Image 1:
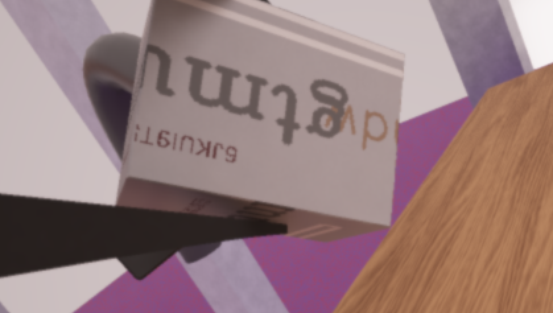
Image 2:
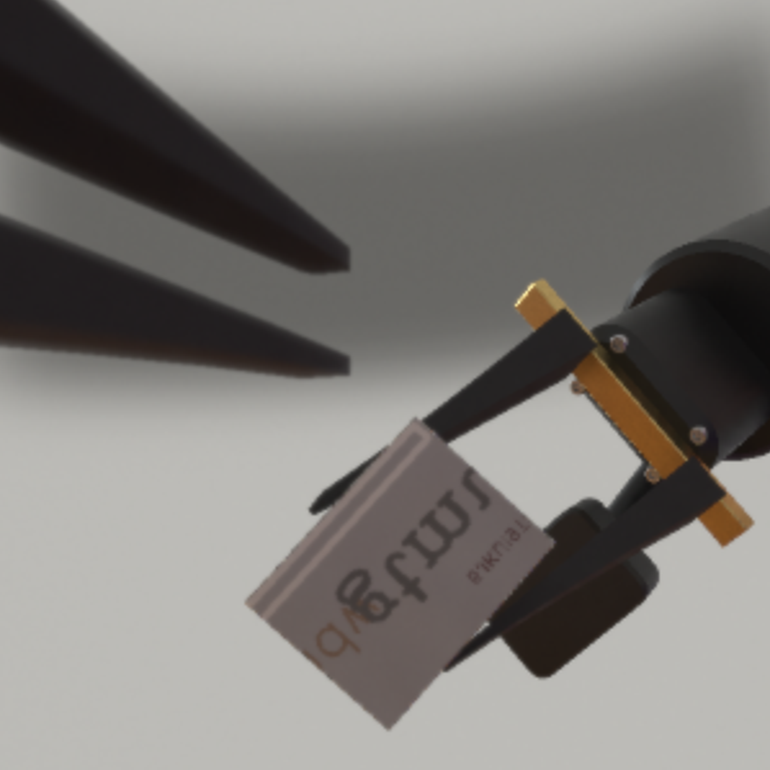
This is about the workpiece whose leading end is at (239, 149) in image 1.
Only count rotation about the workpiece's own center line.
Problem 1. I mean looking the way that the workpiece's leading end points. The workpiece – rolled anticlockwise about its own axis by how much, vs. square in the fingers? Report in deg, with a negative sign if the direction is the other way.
-8
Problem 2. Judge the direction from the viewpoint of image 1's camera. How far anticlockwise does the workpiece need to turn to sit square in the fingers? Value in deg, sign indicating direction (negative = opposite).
8
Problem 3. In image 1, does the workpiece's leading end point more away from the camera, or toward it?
Away
